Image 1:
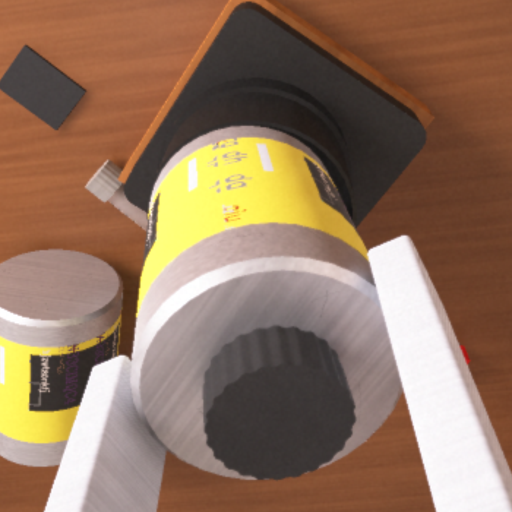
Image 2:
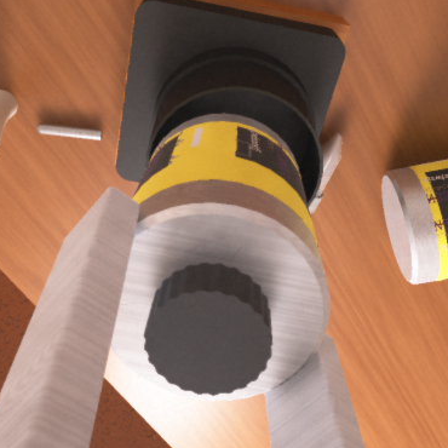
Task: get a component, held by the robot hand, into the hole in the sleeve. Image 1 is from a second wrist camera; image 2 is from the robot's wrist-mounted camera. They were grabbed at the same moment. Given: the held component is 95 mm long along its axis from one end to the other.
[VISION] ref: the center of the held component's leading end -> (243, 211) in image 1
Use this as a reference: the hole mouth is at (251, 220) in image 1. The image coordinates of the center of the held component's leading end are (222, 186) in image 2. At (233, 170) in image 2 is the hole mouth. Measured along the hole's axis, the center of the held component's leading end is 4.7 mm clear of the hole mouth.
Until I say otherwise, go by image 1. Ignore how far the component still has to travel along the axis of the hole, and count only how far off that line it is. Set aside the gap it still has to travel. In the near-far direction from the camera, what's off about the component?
It's too near the camera.
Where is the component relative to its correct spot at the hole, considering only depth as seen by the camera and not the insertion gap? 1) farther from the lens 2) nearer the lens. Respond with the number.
2
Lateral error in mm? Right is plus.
-3.0 mm
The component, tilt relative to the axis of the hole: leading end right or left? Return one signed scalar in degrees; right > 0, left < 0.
-7
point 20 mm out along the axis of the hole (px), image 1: (249, 249)
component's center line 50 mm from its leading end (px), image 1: (258, 296)
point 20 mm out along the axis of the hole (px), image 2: (234, 196)
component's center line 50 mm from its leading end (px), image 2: (216, 249)
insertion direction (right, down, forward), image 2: [0.03, -0.48, 0.88]
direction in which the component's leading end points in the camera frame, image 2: [0.07, -0.37, 0.93]
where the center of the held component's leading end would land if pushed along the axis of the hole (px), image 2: (222, 180)
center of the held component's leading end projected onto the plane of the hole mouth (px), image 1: (244, 205)
